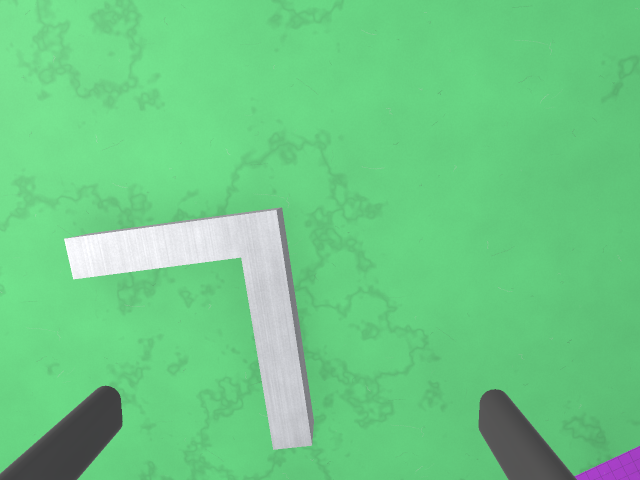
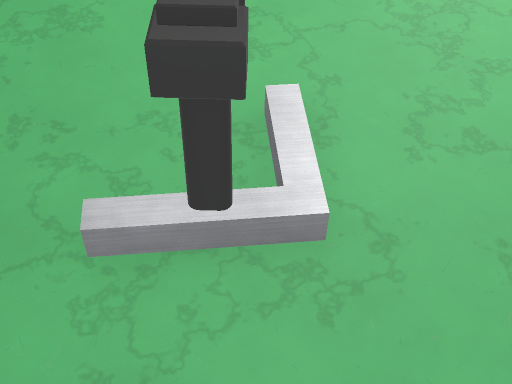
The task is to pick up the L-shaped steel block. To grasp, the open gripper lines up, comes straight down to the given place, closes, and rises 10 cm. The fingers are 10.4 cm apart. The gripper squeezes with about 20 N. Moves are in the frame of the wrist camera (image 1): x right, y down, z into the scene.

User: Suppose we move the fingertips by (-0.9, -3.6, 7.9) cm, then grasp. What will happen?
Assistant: The fingers miss it, and close on air.
